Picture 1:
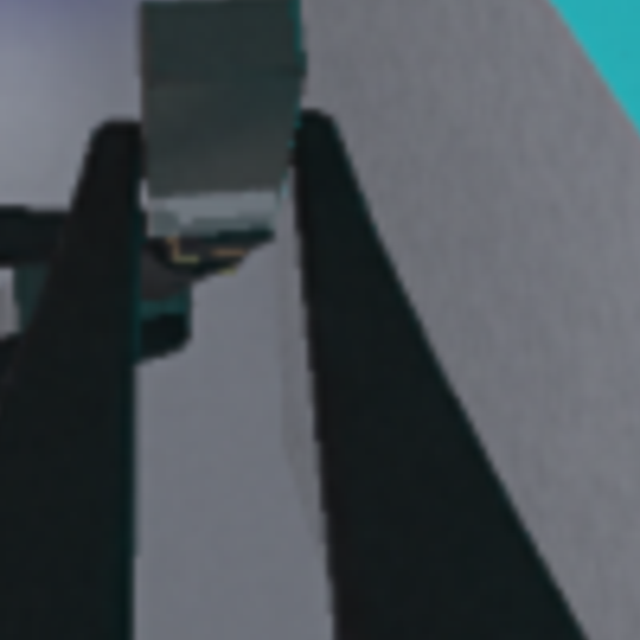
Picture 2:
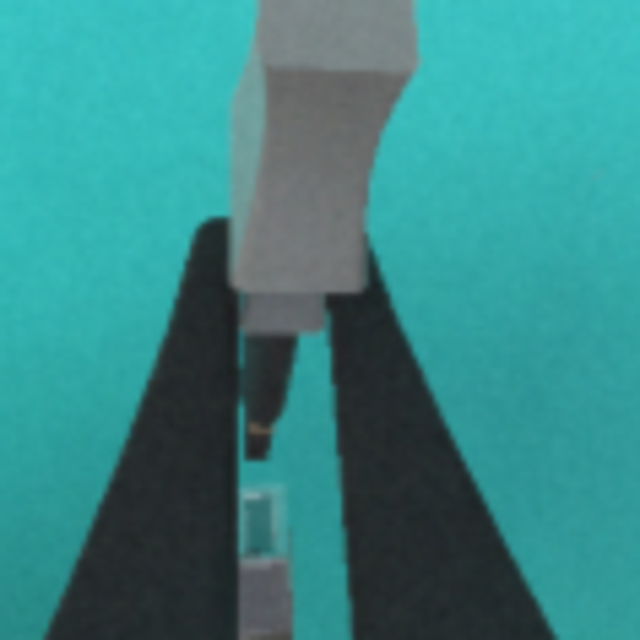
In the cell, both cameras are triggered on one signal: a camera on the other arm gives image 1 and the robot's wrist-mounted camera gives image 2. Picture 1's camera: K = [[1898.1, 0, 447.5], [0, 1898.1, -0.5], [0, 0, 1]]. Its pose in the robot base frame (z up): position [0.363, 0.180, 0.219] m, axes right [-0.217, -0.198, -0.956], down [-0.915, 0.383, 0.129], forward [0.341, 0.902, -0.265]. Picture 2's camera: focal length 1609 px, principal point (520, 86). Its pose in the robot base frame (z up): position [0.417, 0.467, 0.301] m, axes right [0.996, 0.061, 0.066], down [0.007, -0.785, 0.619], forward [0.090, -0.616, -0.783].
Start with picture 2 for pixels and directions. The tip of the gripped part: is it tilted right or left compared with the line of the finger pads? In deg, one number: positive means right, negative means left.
-6.3
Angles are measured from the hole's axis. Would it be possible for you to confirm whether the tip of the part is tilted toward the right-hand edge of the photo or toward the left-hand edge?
It is tilted toward the left-hand edge.
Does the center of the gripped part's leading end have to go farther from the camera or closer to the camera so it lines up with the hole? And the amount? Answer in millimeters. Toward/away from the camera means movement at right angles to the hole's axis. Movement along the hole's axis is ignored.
2.6 mm closer
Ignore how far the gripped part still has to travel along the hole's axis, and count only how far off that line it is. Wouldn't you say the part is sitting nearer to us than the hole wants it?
No
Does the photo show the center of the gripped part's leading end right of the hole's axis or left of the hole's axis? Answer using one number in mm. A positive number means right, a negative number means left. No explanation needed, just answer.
0.1
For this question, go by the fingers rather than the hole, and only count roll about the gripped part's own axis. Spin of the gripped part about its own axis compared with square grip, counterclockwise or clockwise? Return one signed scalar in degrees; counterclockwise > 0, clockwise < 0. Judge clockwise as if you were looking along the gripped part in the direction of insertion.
-1.0
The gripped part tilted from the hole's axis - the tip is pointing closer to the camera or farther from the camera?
farther
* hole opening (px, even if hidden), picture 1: (210, 198)
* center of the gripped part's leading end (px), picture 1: (237, 228)
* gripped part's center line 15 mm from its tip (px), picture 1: (183, 256)
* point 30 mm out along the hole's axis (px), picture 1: (204, 285)
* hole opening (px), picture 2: (258, 522)
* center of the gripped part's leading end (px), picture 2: (255, 430)
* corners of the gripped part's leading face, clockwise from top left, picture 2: (243, 399), (266, 399), (267, 462), (243, 462)
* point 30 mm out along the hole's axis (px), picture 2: (247, 301)
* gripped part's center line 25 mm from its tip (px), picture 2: (277, 299)
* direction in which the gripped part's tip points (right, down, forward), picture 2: [-0.20, 0.62, 0.76]
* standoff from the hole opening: 10.6 mm
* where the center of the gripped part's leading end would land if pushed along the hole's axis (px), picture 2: (259, 502)
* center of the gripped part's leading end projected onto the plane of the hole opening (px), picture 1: (242, 194)
